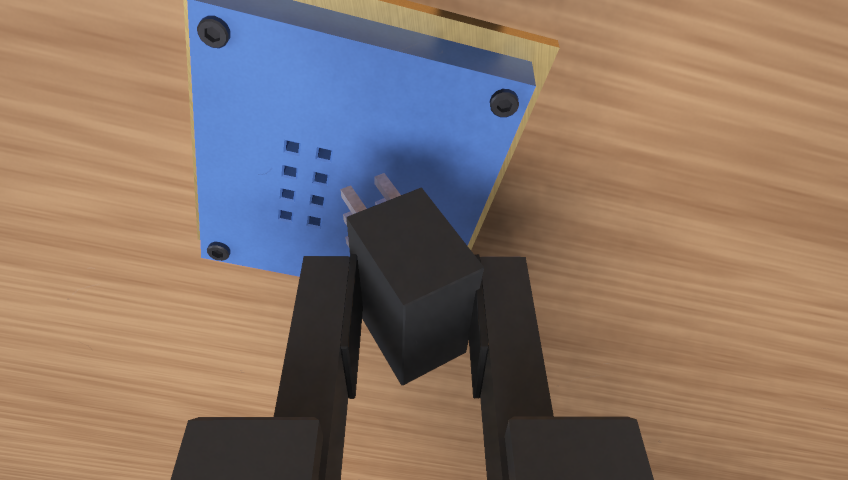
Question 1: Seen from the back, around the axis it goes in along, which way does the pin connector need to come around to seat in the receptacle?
Clockwise

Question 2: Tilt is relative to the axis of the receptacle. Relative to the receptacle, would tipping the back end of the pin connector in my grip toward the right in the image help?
No

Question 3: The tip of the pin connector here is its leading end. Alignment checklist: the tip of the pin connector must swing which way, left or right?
right

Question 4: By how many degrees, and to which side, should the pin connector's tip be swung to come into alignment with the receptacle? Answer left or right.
34 degrees, right

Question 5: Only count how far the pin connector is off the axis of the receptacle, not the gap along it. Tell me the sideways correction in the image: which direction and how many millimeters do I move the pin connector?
Left, 16.4 mm

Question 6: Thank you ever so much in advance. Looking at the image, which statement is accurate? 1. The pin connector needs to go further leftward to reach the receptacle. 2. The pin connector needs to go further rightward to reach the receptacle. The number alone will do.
1

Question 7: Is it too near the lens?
Yes

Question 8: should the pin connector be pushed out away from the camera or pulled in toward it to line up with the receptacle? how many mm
pushed out away from the camera, 11.4 mm
